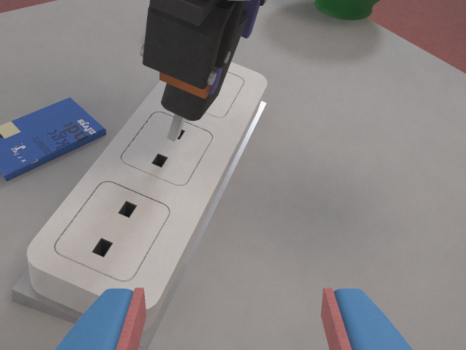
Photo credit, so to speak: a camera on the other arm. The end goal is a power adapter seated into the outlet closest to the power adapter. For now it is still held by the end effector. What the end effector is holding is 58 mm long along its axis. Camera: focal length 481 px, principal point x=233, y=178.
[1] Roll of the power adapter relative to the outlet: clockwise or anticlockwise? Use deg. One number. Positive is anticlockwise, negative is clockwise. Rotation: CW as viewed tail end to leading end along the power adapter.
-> 0
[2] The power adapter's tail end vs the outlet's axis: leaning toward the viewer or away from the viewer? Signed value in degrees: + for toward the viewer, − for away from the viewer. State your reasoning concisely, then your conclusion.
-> Leading end at x=181, y=127
10 mm back along its center line: x=187, y=109
If it were straight, that would be at x=184, y=111
The difference has a component of 2.8 px away from the viewer
At about 1.42 px/mm, that's 2.8 / 1.42 = 2.0 mm
Its tail end leans asin(2.0 / 10) = 12° that way, so its leading end points toward the viewer
Final answer: -12
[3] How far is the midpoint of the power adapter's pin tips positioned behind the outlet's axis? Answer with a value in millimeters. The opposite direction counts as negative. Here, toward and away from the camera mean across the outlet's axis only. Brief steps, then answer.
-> Leading end at x=181, y=127, outlet at x=169, y=146
Gap along the axis ≈ 15.4 mm
Pushed straight in, it lands at x=176, y=149
Its miss has a component of 1.7 px toward the viewer
Scale that way ≈ 1.43 px/mm
Offset = 1.7 / 1.43 = 1.2 mm
Final answer: -1.2
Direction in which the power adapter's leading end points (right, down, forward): [-0.34, 0.75, 0.56]
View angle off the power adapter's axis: 59°
